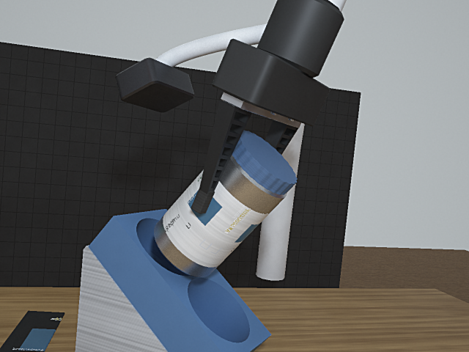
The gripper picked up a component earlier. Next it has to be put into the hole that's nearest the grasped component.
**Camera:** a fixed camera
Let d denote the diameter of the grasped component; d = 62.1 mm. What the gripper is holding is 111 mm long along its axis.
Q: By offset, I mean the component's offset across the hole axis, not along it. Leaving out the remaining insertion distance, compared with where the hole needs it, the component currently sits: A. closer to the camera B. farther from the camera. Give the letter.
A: A
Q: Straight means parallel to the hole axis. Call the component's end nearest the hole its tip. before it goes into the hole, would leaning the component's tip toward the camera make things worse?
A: no
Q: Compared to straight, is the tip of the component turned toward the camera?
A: No
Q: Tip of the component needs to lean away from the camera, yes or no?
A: No
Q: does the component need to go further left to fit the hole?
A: yes
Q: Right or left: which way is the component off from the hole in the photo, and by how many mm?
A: Right, 11.1 mm
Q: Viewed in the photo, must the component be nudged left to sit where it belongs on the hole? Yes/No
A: Yes
